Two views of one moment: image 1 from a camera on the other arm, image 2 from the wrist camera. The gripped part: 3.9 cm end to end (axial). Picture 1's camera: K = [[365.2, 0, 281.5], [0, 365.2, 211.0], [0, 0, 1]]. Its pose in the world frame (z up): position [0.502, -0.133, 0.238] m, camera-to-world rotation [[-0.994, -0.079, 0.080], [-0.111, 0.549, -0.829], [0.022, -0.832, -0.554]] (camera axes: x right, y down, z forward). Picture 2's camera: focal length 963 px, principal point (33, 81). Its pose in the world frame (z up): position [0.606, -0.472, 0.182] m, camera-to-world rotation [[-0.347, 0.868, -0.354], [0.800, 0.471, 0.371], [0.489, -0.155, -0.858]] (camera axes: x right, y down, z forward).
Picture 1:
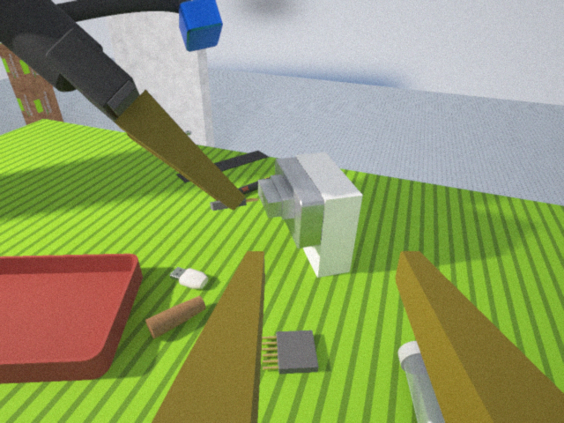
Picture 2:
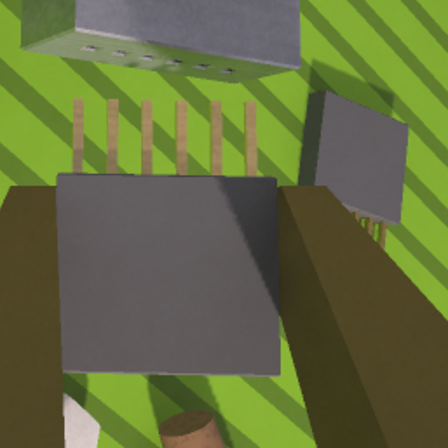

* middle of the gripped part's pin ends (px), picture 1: (255, 199)
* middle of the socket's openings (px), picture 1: (262, 198)
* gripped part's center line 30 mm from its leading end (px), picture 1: (221, 204)
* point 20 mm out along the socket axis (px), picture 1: (240, 201)
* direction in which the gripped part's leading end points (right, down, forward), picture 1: [0.96, -0.17, 0.24]
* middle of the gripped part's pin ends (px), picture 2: (164, 100)
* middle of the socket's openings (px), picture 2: (163, 60)
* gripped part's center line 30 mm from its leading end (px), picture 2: (164, 307)
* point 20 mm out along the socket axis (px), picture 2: (163, 193)
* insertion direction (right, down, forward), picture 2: [0.03, -0.98, 0.19]
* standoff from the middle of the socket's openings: 6.2 mm
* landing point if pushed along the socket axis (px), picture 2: (164, 60)
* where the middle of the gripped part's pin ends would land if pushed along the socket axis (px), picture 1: (262, 198)
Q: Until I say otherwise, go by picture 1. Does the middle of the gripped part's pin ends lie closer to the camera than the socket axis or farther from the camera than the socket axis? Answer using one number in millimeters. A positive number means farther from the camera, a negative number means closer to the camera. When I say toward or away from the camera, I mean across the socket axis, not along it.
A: -0.1
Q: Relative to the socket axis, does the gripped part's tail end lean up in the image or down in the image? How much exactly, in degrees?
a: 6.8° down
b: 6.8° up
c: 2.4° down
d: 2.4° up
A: c
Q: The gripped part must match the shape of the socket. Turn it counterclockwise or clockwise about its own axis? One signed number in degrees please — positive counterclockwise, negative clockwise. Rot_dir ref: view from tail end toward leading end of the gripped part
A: -29.4
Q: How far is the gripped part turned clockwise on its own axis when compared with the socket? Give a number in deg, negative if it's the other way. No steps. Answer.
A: -29.4
